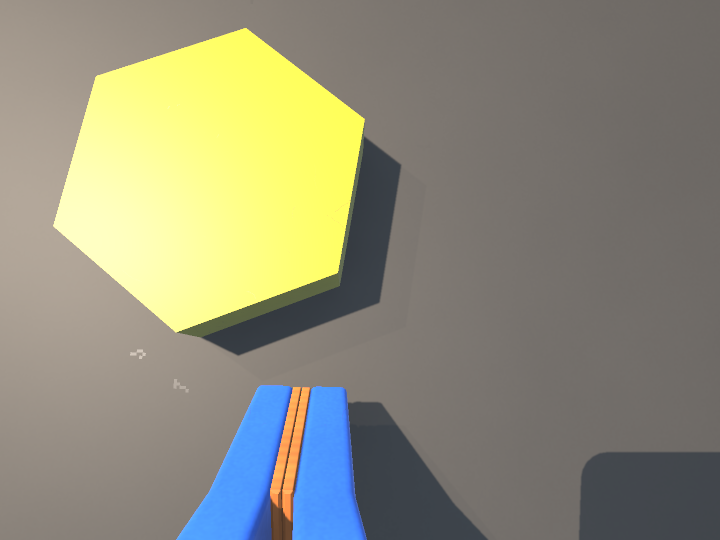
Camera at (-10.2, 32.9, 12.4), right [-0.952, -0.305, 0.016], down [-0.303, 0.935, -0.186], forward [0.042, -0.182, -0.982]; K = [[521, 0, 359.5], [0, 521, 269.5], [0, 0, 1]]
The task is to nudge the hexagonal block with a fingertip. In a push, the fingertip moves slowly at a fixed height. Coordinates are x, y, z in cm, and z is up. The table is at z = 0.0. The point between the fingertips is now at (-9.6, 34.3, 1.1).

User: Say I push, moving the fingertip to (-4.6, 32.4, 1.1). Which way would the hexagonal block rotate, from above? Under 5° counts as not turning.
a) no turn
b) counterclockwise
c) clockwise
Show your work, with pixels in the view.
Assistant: The push goes from (302, 425) to (117, 271).
In the view, it goes mostly left.
The center of mass is at (222, 185).
The push's line passes below the center of mass.
Pushing left, below the center of mass, turns it clockwise.
Answer: c

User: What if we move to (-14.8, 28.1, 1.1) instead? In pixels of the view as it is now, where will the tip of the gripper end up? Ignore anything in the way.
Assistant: (609, 228)

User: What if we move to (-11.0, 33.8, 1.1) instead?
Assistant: (375, 426)
